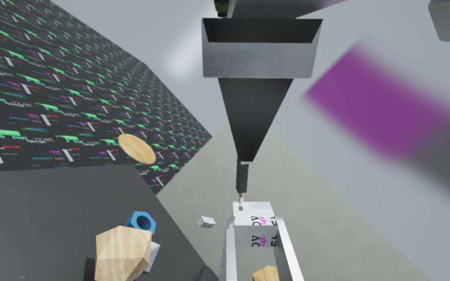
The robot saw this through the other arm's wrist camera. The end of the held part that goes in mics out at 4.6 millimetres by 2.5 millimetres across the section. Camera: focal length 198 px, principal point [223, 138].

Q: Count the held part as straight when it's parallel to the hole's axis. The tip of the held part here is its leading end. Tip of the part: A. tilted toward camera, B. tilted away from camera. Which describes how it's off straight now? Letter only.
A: B
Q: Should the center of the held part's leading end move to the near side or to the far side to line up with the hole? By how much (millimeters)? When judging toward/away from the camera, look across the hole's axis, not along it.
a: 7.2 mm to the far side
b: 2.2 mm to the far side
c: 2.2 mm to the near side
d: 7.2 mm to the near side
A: a
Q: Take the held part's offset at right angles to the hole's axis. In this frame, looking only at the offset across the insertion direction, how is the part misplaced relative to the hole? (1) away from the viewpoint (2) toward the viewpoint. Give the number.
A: 2
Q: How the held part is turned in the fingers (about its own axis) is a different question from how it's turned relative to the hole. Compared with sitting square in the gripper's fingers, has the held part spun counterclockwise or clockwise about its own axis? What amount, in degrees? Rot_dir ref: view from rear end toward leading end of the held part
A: Hard to tell from this view: probably between 35 deg clockwise and 19 deg counterclockwise. I'd look again from closer, or from another side.
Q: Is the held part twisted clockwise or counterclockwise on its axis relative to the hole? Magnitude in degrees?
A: Unclear from this view: probably between 1 deg clockwise and 53 deg counterclockwise. A closer look or another angle would help.
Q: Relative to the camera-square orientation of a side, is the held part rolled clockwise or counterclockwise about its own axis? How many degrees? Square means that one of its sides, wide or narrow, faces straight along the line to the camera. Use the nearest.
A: Can't tell exactly from this view: probably between 7 deg clockwise and 47 deg counterclockwise. I'd look again from closer, or from another side.
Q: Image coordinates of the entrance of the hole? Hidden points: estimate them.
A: [240, 208]
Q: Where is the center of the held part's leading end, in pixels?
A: [240, 205]
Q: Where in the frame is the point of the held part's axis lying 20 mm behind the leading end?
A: [241, 178]
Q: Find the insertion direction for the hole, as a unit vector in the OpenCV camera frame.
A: [0.00, 0.96, 0.29]
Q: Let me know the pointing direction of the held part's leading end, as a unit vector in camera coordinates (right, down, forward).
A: [-0.01, 0.90, 0.44]
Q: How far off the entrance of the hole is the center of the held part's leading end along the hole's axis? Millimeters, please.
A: 7.6 mm
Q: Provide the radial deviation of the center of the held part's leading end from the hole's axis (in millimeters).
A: 7.2 mm
